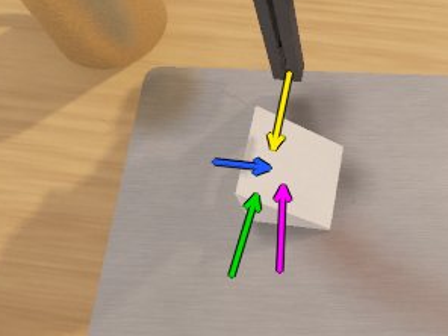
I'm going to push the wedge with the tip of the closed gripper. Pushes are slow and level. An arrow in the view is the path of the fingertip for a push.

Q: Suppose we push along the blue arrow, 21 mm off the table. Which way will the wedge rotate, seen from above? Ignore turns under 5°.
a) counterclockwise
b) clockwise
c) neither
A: c
